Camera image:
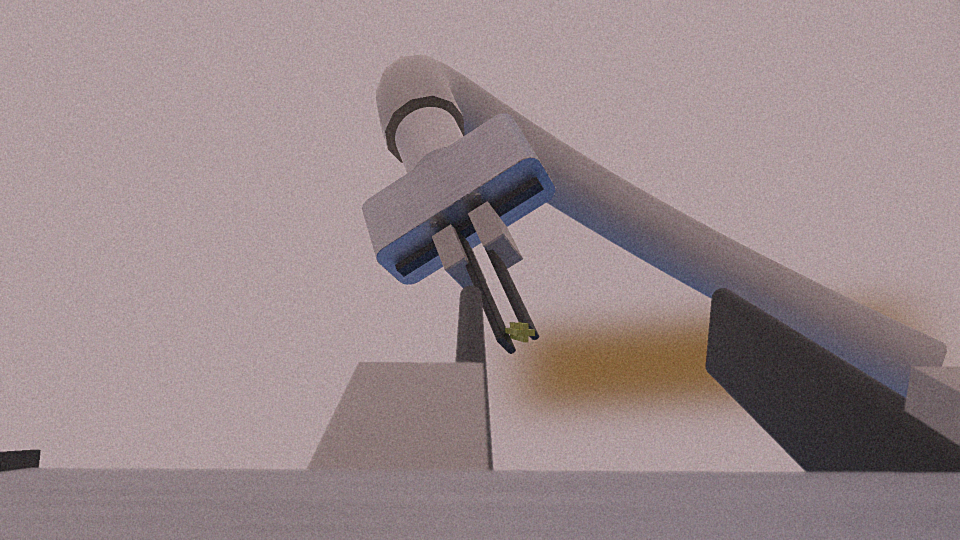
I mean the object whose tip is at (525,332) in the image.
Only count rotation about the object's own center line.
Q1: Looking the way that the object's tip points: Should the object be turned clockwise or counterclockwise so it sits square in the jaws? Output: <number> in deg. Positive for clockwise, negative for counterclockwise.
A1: +31
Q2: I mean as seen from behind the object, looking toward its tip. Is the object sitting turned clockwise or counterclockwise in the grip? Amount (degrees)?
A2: Counterclockwise, 31 degrees
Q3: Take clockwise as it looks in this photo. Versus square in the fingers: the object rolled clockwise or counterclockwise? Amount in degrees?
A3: Clockwise, 31 degrees
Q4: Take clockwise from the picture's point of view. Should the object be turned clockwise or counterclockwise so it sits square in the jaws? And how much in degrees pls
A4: Counterclockwise, 31 degrees
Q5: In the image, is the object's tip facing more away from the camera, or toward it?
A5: Toward
